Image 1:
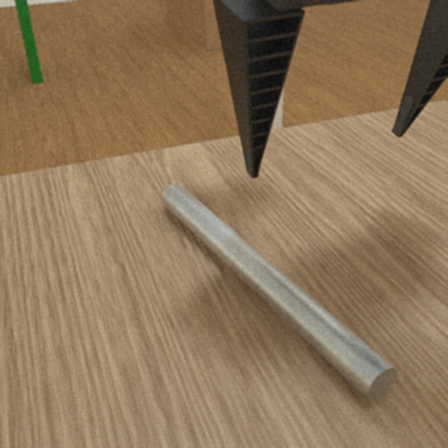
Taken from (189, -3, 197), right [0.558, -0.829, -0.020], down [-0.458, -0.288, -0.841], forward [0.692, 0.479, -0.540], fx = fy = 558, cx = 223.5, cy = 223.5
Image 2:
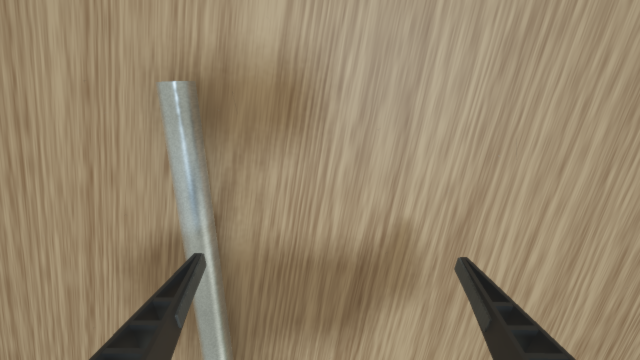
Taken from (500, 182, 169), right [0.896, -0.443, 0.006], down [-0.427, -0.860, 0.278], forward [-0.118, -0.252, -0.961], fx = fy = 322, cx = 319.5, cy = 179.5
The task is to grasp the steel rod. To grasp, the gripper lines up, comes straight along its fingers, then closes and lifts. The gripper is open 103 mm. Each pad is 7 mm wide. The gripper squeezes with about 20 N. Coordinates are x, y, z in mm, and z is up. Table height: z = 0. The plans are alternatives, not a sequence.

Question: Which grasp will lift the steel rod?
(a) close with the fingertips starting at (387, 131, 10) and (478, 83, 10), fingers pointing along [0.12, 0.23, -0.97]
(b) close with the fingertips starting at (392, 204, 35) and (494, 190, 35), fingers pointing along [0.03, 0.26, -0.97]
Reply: (a)
